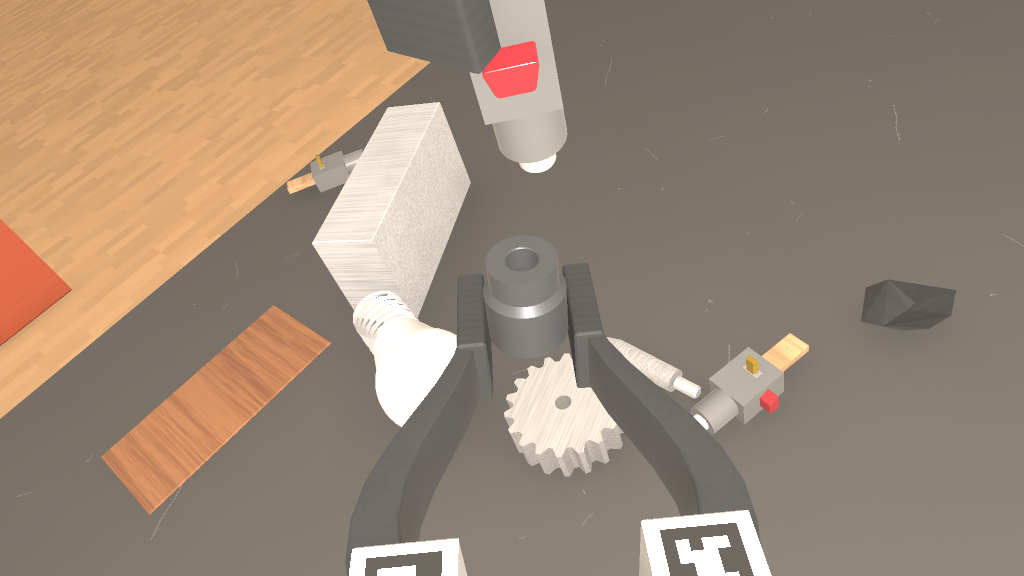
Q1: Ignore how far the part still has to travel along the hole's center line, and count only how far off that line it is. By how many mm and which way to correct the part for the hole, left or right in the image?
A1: 4.9 mm left
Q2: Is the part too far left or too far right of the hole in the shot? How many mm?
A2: Right, 4.9 mm
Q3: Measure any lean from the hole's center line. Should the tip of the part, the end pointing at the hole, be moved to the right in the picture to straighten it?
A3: No
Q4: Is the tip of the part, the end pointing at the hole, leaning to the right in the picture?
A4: Yes
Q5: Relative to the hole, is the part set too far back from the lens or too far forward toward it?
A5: Too far forward toward the lens, 3.5 mm.
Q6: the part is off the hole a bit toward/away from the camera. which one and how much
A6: toward, 3.5 mm
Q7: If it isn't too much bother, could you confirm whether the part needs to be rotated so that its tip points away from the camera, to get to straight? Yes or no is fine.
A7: No
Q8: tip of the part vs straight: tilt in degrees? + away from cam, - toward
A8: +10°
